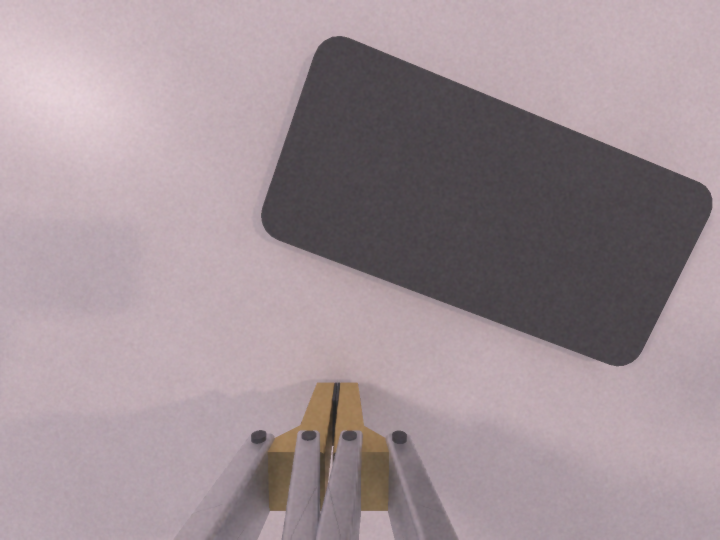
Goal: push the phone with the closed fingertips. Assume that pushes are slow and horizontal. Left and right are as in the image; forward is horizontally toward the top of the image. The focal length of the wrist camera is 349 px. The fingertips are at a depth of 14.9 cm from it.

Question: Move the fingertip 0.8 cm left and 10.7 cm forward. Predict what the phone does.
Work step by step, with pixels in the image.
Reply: The push goes from (337, 403) to (314, 142).
In the image, it goes mostly up.
The center of mass is at (482, 211).
The push's line passes left of the center of mass.
Pushing up, left of the center of mass, turns it clockwise.
Answer: It slides, and turns clockwise by about 30° (seen from above).

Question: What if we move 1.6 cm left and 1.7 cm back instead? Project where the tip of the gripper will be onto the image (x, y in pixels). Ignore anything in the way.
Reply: (301, 440)

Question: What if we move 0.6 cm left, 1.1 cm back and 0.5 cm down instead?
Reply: (324, 420)

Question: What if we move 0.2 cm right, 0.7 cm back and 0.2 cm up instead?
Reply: (341, 421)

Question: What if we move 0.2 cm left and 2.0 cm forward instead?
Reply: (332, 358)
